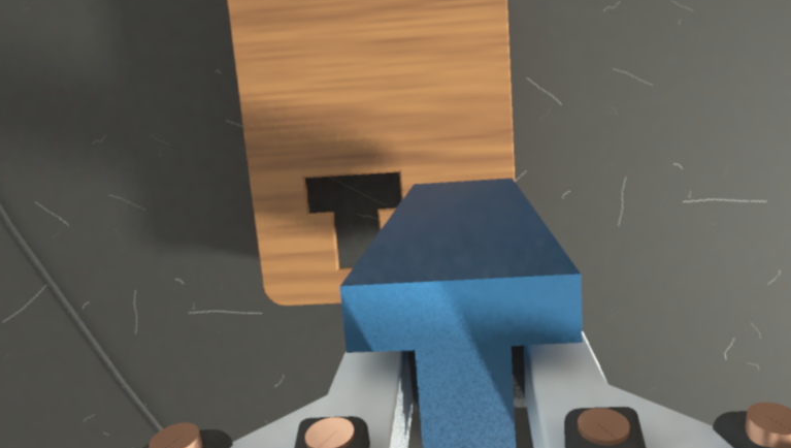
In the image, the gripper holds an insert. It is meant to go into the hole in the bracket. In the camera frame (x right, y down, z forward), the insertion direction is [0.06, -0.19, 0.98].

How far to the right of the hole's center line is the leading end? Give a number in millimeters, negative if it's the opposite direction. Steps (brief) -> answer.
Leading end at [465, 229], hole at [356, 222]
Gap along the axis ≈ 24.5 mm
Pushed straight in, it lands at [465, 214]
Its miss has a component of 109.6 px to the right
Scale that way ≈ 3.23 px/mm
Offset = 109.6 / 3.23 = 33.9 mm
So: 33.9

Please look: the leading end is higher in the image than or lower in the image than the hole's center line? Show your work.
Leading end at [465, 229], hole at [356, 222]
Gap along the axis ≈ 24.5 mm
Pushed straight in, it lands at [465, 214]
Its miss has a component of 9.3 px toward the top of the picture
Scale that way ≈ 3.2 px/mm
Offset = 9.3 / 3.2 = 2.9 mm
So: higher

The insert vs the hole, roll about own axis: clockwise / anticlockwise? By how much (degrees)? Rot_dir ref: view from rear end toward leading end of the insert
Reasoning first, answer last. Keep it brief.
Across its leading end, its midline runs from [417, 231] to [514, 226]
Matched to the hole, that would run from [417, 231] to [514, 226]
So it's rolled about 0°
So: 0°
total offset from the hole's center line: 34.1 mm
